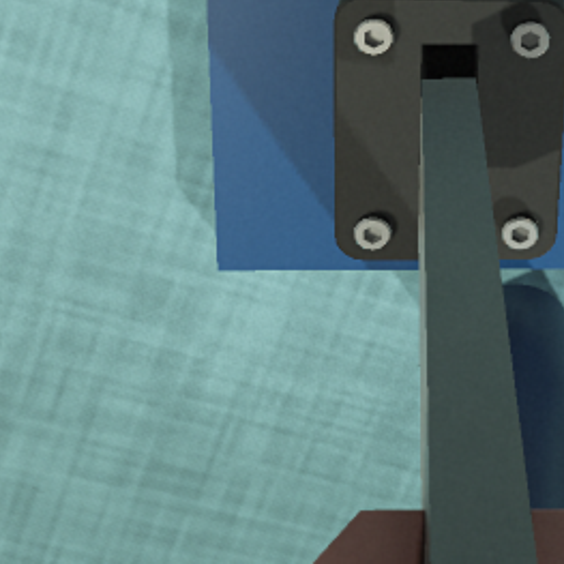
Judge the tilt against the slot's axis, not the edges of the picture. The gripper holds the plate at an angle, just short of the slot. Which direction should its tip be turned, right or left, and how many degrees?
Right, 3 degrees
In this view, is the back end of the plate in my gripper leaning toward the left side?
No
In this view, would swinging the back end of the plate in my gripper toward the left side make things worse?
No
